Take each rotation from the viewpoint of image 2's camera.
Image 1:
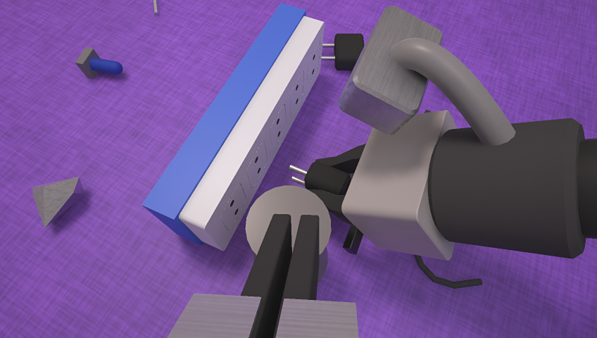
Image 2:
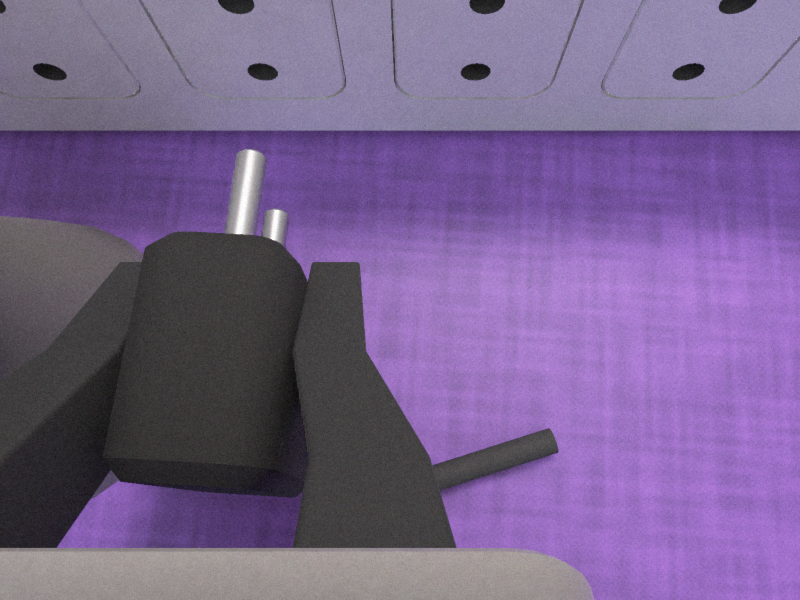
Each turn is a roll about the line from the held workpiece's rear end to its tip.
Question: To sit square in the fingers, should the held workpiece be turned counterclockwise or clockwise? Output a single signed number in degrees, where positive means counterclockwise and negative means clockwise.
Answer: 0.1
